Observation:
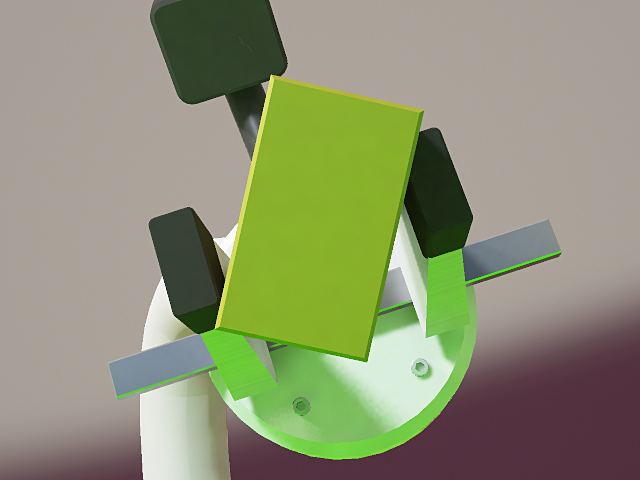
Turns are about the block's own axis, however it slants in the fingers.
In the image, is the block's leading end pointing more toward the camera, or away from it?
Toward
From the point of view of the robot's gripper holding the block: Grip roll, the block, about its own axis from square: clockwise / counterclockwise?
Counterclockwise
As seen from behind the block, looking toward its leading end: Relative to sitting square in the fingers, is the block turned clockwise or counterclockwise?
Counterclockwise
